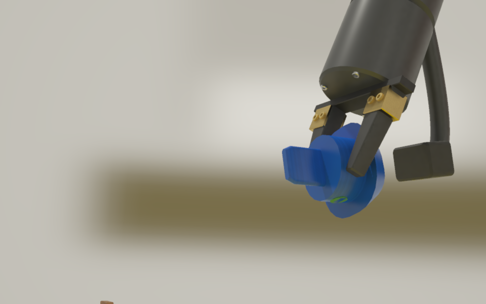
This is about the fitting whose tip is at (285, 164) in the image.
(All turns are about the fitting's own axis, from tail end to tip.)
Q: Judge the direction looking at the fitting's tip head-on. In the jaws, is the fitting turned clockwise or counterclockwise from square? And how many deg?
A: Counterclockwise, 15°

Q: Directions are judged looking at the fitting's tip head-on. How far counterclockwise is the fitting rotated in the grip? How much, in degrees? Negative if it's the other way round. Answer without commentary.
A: 15

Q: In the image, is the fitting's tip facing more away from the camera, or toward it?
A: Toward

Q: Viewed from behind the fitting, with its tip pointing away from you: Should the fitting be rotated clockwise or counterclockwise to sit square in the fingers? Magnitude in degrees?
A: Counterclockwise, 15°
